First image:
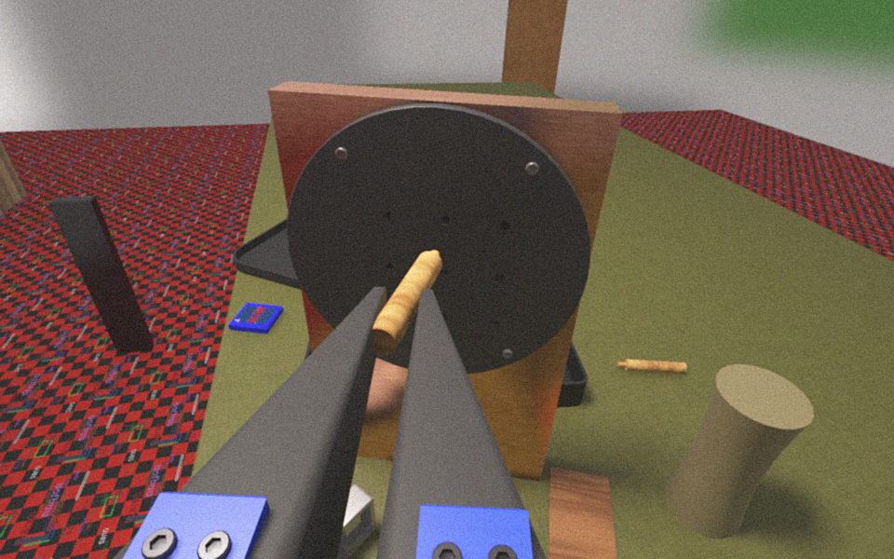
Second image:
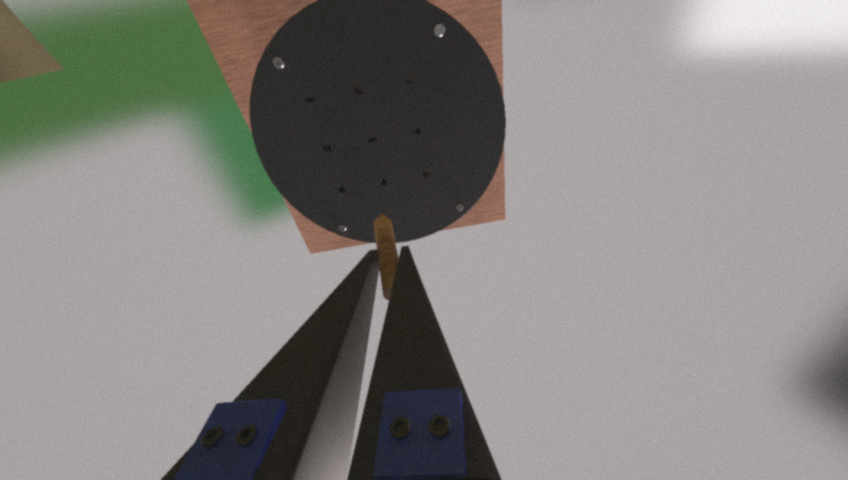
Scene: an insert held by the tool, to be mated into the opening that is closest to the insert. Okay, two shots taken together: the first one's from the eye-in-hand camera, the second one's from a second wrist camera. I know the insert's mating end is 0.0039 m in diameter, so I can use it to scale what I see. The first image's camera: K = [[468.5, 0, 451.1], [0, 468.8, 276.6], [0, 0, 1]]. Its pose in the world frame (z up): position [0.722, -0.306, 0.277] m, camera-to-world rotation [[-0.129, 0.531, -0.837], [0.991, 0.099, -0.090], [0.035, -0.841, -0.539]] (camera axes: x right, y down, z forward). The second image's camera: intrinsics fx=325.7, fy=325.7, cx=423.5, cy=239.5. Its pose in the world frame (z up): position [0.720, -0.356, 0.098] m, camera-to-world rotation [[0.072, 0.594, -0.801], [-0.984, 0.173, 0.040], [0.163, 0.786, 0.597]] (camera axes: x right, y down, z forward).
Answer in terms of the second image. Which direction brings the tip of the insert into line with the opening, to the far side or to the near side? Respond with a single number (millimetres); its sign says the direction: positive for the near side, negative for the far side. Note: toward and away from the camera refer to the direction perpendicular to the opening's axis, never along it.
2.8
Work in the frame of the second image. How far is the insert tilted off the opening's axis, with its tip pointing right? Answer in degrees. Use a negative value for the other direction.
-7.2
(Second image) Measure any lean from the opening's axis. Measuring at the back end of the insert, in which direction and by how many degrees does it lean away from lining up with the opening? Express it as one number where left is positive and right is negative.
-7.2°
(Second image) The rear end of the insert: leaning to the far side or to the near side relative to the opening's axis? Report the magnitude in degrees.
Far side, 0.9°
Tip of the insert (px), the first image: (435, 254)
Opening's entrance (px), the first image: (445, 220)
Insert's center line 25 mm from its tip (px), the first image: (414, 287)
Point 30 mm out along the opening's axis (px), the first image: (434, 253)
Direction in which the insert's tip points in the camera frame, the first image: [0.24, -0.47, 0.85]
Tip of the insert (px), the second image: (381, 216)
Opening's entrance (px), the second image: (383, 182)
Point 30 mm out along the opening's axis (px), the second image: (382, 207)
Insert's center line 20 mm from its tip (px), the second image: (385, 239)
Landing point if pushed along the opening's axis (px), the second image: (383, 186)
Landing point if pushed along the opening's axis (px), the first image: (447, 215)
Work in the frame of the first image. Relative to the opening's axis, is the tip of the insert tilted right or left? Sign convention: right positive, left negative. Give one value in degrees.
7.2
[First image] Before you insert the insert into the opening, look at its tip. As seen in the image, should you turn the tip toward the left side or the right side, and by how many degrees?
The left side, 7.2 degrees
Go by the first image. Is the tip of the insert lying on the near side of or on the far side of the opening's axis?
Near side
